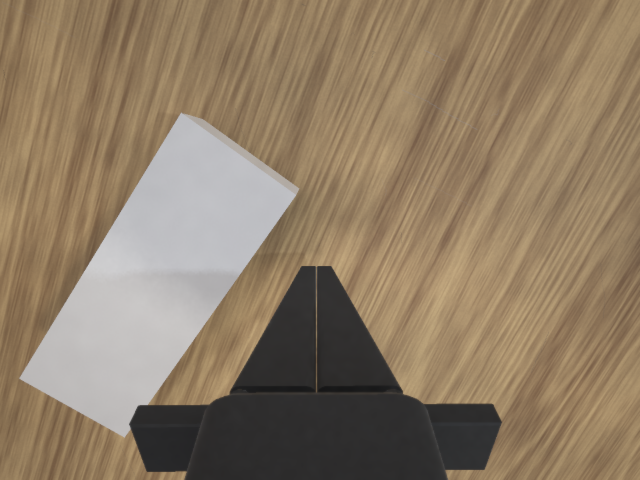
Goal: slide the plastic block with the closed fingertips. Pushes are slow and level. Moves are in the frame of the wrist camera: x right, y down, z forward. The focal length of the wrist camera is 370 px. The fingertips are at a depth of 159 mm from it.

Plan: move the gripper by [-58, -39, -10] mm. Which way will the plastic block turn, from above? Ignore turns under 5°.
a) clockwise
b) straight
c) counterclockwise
c

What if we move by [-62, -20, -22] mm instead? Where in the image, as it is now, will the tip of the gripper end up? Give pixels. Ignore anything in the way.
[147, 224]

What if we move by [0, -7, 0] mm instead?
[316, 257]

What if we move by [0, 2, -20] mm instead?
[315, 283]
